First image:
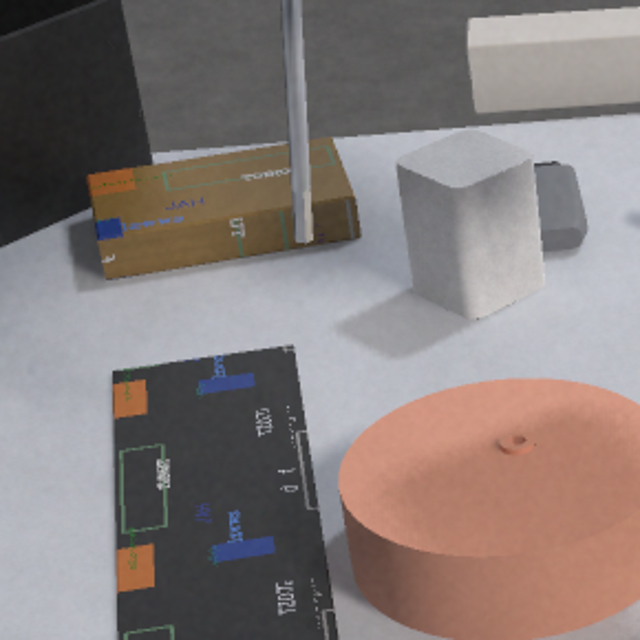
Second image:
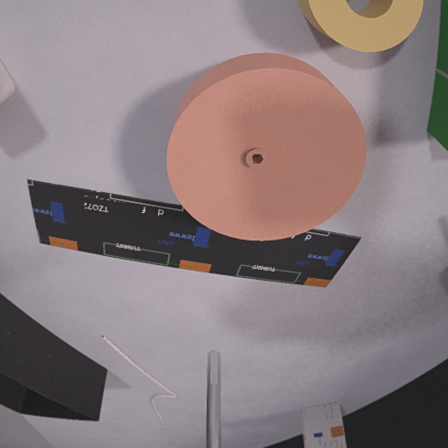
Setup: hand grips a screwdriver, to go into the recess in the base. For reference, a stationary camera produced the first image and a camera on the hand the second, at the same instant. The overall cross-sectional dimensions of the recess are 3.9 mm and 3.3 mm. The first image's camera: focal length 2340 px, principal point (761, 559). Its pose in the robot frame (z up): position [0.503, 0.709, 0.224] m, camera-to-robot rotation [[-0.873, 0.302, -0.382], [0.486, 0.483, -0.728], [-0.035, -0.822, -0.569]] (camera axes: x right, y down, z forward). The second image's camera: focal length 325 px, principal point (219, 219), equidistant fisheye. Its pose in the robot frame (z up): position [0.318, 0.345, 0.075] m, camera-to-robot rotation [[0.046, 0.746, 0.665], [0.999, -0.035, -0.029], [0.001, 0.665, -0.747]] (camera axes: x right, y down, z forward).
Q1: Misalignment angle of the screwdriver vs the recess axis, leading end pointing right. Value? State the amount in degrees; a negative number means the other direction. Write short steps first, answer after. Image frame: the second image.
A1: Leading end at (214, 353)
20 mm back along its center line: (213, 423)
If it were straight, that would be at (213, 425)
The difference has a component of 0.8 px right
At about 4.28 px/mm, that's 0.8 / 4.28 = 0.2 mm
Its tail end leans asin(0.2 / 20) = 1° that way, so its leading end points left
=> -1

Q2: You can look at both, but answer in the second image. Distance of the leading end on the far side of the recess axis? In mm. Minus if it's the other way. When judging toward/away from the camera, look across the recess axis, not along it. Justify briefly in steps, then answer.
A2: The second image: leading end at (214, 353), recess at (257, 158)
The first image: leading end at (303, 240), recess at (516, 440)
Let g be the gap along the axis, d the offset away from the second image's camera, and s the offset to the right in the second image
s ≈ -14.8 mm
In the second image it looks 46.9 mm out along the axis: 0.52 g + 0.84 d + 0.13 s = 46.9
In the first image it looks 39.3 mm out along the axis: 0.85 g - 0.2 d - 0.48 s = 39.3
Solving: g = 45.0 mm, d = 30.3 mm
=> +30.3

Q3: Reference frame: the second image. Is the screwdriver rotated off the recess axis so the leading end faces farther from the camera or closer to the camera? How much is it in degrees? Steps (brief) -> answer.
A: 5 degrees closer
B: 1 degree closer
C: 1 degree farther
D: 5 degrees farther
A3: If it were straight, the screwdriver would be seen about 65° from end-on
It's seen about 60° from end-on
Its tail end leans 65 - 60 = 5° closer to the camera, so its leading end points farther from the camera
=> D

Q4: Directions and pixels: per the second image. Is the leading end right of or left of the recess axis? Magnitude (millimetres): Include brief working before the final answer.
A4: Leading end at (214, 353), recess at (257, 158)
Gap along the axis ≈ 44.7 mm
Pushed straight in, it lands at (215, 235)
Its miss has a component of 46.2 px left
Scale that way ≈ 3.12 px/mm
Offset = 46.2 / 3.12 = 14.8 mm
=> left, 14.8 mm

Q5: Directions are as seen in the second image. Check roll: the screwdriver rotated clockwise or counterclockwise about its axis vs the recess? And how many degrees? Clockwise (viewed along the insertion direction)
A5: clockwise, 2 degrees

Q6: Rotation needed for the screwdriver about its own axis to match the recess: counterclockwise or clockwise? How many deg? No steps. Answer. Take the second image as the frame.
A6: counterclockwise, 2 degrees
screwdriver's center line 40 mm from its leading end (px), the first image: (291, 22)
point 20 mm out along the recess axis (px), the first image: (506, 348)
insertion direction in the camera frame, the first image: [0.04, 0.82, 0.57]
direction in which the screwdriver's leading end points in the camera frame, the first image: [-0.05, 0.84, 0.53]
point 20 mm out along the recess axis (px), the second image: (264, 201)
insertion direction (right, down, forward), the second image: [0.00, -0.67, 0.75]
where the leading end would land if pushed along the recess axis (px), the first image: (338, 453)

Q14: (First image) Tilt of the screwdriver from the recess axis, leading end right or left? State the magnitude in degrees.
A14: left, 5 degrees

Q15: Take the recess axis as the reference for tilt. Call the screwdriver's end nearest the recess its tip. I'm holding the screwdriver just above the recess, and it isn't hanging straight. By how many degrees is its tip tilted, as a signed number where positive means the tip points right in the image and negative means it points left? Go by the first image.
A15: -5°
